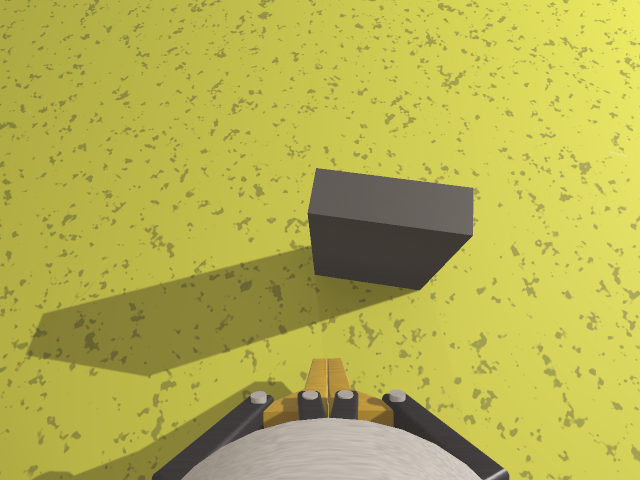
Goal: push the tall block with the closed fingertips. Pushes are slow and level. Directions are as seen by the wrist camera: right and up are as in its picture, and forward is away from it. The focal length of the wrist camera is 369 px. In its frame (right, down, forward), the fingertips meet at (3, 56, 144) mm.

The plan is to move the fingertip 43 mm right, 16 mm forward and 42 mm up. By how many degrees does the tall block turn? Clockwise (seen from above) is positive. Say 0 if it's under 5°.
-26
